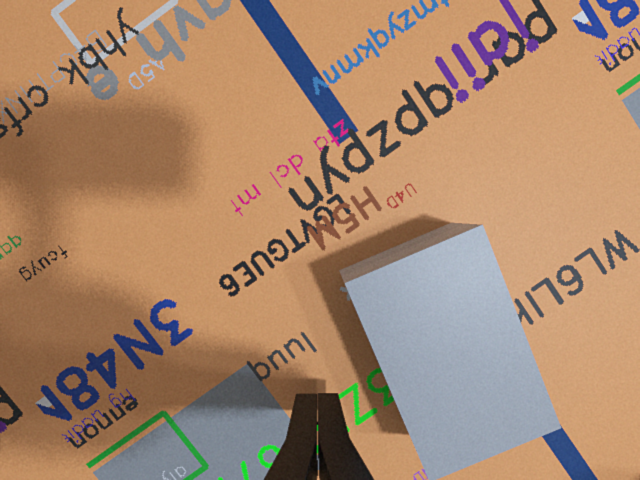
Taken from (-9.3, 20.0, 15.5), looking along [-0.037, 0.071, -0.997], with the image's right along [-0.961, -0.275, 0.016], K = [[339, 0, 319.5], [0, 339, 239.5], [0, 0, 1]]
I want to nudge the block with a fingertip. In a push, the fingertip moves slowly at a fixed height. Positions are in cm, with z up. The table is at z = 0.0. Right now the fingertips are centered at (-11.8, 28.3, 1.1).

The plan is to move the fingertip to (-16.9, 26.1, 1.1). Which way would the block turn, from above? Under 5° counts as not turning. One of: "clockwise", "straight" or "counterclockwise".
counterclockwise

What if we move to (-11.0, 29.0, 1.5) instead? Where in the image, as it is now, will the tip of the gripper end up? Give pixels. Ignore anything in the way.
(294, 424)

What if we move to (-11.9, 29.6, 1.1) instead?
(310, 435)

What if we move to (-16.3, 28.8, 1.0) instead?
(410, 444)

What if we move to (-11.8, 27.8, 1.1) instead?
(320, 398)
